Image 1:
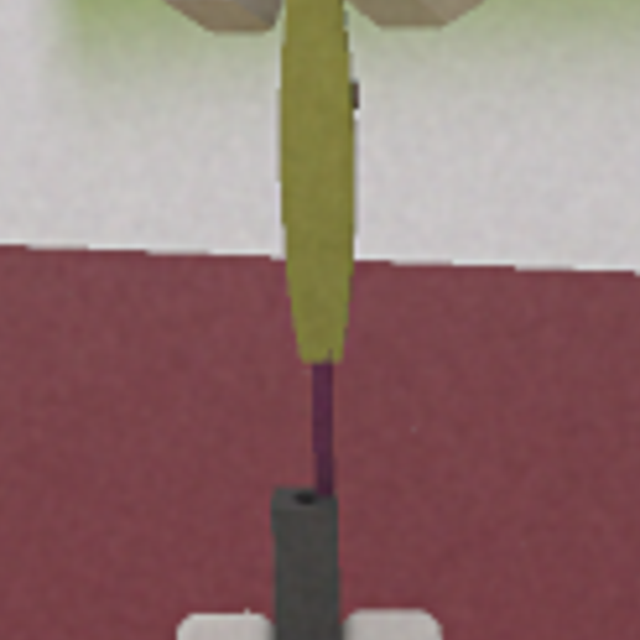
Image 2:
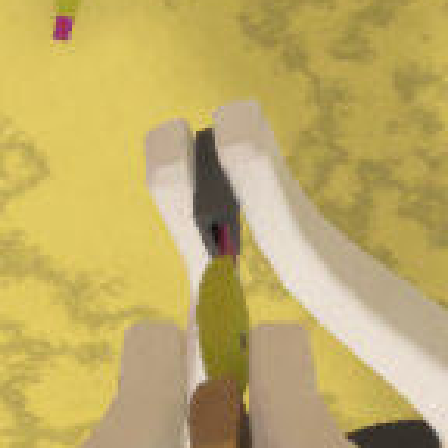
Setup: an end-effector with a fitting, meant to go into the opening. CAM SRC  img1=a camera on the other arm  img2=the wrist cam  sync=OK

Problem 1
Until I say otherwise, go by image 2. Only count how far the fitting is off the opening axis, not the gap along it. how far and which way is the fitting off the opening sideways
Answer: 1 mm right

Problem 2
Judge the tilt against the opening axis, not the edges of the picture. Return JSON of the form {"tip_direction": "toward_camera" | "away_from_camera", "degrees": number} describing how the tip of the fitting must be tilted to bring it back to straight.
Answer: {"tip_direction": "toward_camera", "degrees": 4}

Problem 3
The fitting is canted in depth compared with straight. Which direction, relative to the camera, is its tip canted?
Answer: Away from the camera

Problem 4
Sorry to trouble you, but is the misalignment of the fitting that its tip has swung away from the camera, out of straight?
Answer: Yes
